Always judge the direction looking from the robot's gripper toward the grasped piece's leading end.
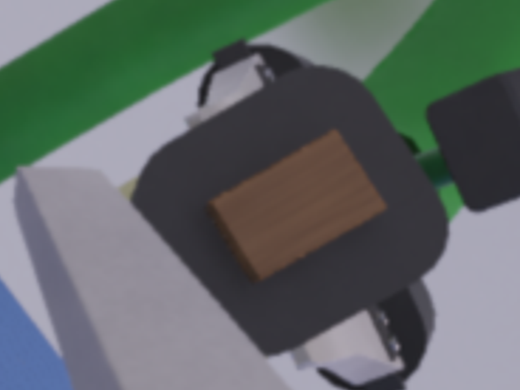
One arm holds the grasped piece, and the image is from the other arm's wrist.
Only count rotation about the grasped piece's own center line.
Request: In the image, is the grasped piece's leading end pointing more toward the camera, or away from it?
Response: toward

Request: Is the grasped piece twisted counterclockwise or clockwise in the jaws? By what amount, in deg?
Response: 7° clockwise

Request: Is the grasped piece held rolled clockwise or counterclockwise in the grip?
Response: clockwise
